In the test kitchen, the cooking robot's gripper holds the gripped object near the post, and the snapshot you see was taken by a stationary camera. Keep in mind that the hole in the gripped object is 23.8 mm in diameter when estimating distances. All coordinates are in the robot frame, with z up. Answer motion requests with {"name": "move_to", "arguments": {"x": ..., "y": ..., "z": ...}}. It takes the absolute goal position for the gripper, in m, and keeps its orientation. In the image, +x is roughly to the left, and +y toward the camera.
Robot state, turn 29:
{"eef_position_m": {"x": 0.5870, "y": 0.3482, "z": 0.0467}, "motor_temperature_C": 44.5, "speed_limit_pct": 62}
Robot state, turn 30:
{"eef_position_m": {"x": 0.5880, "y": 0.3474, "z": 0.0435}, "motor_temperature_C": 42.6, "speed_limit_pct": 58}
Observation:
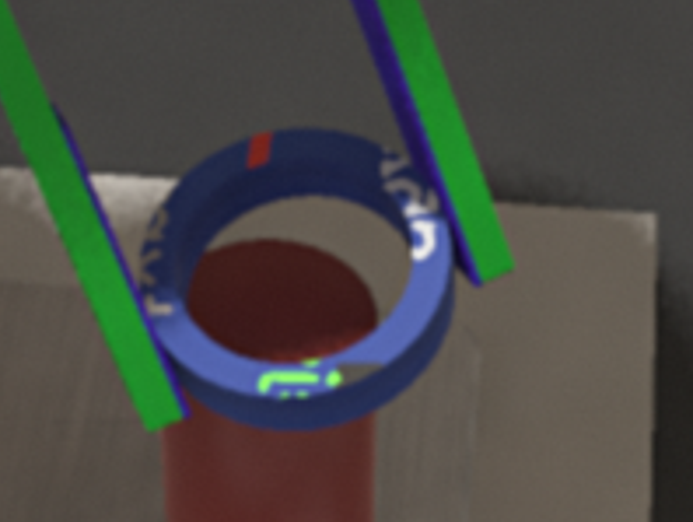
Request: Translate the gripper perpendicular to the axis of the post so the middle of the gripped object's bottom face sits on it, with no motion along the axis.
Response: {"name": "move_to", "arguments": {"x": 0.5918, "y": 0.3452, "z": 0.0435}}
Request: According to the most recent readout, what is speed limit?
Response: 58%
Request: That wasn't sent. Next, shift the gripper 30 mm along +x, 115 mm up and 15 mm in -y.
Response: {"name": "move_to", "arguments": {"x": 0.6180, "y": 0.3324, "z": 0.1585}}
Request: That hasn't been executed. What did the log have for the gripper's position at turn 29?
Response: {"x": 0.5870, "y": 0.3482, "z": 0.0467}
